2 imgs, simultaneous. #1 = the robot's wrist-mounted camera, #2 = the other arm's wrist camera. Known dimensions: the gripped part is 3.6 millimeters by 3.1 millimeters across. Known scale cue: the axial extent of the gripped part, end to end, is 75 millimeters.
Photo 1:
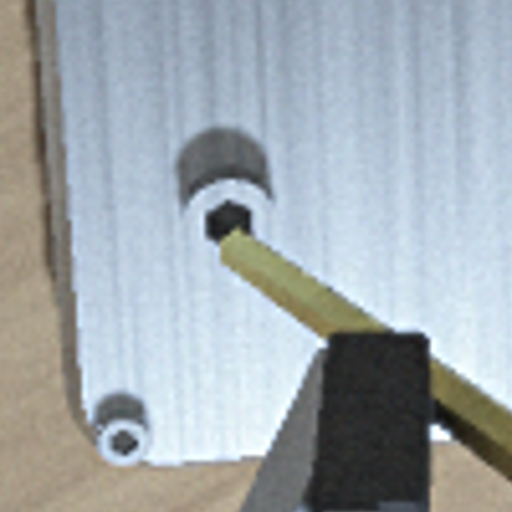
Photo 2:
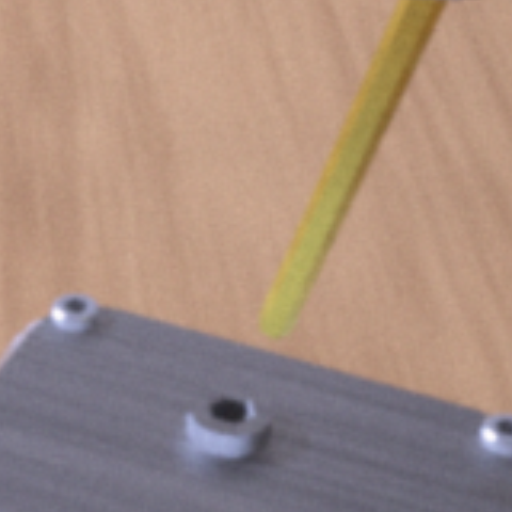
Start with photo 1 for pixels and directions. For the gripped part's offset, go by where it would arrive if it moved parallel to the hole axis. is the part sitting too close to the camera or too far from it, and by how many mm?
too close to the camera, 3.8 mm
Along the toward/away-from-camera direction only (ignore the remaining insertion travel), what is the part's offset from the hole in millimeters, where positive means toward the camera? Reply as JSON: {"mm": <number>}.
{"mm": 3.8}
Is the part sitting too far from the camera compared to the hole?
No
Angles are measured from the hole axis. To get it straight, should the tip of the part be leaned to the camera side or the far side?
Lean it 16° to the camera side.
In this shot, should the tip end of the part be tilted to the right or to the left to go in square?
It should be tilted to the right.
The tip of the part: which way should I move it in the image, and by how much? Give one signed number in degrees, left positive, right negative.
-14°
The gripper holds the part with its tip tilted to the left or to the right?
The tip is tilted to the left.
